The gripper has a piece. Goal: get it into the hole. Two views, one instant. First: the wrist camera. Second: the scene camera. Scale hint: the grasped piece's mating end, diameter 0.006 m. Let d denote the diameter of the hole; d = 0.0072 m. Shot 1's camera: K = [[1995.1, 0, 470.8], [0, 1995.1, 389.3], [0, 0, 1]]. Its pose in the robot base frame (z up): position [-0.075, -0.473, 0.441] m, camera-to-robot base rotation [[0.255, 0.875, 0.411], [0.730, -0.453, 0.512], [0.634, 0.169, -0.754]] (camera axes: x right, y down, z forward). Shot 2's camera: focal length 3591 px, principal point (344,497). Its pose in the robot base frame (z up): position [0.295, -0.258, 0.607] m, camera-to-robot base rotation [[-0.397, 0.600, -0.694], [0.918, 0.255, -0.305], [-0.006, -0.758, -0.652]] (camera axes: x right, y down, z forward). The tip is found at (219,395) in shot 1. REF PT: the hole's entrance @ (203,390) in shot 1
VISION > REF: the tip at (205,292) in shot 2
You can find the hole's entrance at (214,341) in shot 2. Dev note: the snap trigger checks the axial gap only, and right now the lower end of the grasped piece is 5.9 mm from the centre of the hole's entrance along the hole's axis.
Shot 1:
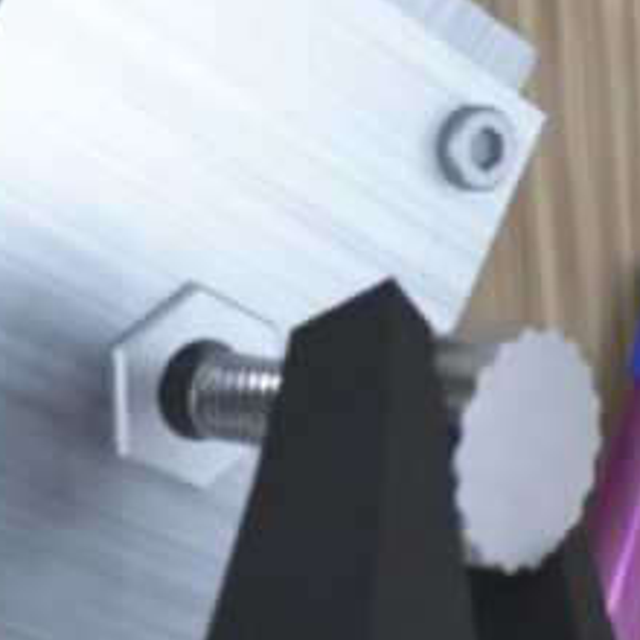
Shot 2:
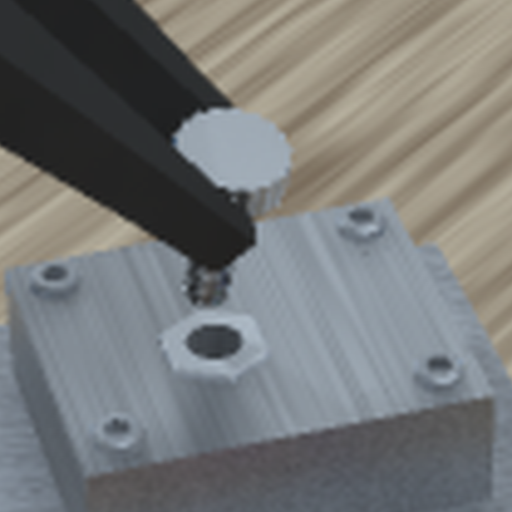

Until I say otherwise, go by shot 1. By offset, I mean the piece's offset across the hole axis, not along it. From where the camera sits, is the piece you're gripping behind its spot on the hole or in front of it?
In front

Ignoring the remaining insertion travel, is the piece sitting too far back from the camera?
No.

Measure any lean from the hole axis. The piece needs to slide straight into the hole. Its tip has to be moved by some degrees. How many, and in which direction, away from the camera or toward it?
11.8 degrees, away from the camera.

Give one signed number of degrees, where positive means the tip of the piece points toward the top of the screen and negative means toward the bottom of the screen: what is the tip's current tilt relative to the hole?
-5.6

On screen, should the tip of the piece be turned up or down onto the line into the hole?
up
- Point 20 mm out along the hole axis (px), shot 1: (378,445)
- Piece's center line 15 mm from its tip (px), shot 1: (396,426)
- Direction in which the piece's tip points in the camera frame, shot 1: [-0.79, -0.12, 0.60]
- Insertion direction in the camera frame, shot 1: [-0.63, -0.17, 0.75]
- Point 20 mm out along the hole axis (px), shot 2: (209,212)
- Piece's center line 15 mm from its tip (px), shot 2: (221,208)
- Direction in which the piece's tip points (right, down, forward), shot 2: [-0.17, 0.64, 0.75]
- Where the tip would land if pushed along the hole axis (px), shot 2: (206,329)
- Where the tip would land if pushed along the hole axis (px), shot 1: (172,380)

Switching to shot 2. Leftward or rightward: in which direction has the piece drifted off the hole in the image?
Leftward
